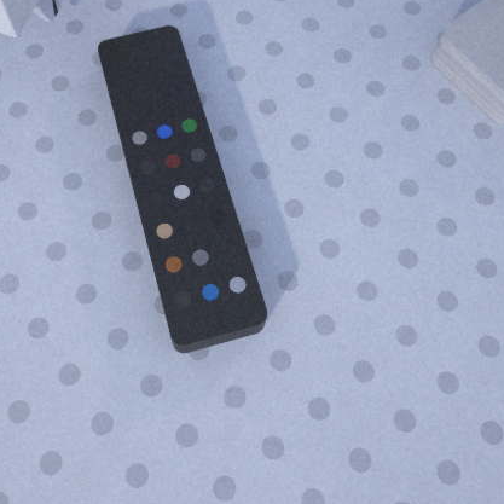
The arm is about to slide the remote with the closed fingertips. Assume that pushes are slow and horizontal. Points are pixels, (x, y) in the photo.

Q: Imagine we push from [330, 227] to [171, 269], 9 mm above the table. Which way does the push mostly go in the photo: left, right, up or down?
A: left

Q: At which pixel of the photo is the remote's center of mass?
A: [176, 176]

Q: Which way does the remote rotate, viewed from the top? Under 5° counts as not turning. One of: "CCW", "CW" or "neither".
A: CW
